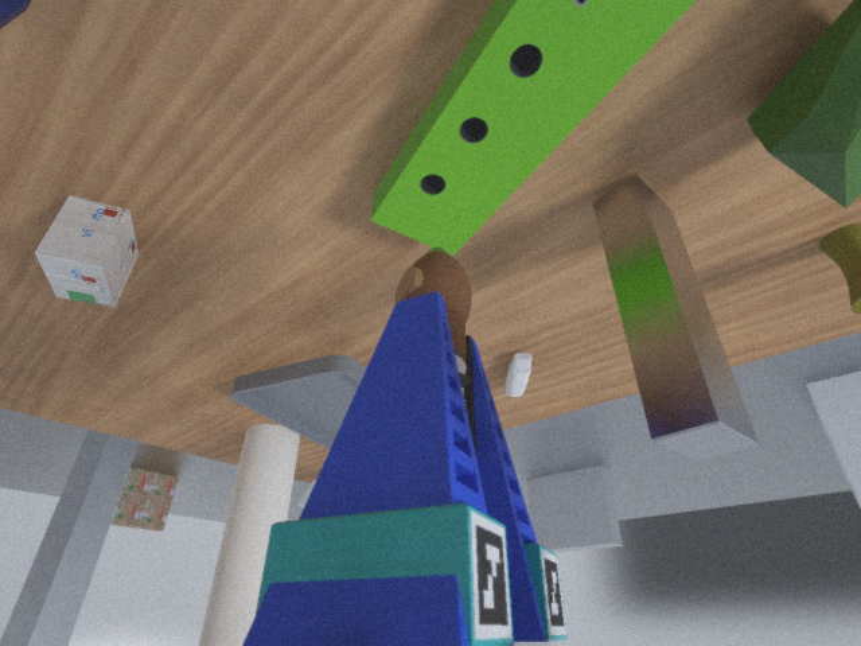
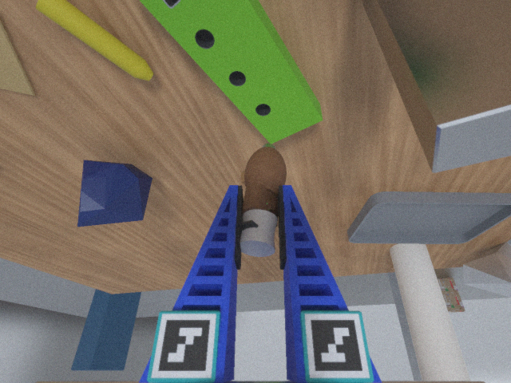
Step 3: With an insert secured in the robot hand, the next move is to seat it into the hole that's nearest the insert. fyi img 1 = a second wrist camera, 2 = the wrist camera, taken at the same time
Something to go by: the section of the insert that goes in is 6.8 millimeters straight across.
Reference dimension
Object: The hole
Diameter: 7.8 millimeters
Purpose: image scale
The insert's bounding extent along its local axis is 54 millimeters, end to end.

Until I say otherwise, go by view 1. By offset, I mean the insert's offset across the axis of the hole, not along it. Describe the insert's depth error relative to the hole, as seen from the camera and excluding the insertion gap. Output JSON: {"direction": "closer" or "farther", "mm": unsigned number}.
{"direction": "farther", "mm": 2.2}

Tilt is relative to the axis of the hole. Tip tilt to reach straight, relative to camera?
7° toward the camera.

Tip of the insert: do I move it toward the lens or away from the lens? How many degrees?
Toward the lens, 7°

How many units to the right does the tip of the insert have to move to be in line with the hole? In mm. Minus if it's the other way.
-1.5

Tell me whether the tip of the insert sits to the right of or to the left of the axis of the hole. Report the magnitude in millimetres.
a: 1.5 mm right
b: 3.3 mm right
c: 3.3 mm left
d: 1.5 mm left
a
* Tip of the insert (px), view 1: (437, 255)
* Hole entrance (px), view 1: (432, 184)
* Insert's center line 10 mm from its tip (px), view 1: (437, 279)
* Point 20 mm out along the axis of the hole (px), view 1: (432, 229)
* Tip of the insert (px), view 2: (268, 148)
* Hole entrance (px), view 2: (263, 109)
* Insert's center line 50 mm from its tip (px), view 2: (257, 239)
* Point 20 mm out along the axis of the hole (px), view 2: (263, 136)
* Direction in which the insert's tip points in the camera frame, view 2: [0.11, -0.82, 0.56]
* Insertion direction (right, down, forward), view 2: [0.00, -0.85, 0.53]
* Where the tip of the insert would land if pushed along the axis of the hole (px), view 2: (268, 109)
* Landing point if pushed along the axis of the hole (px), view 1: (437, 190)
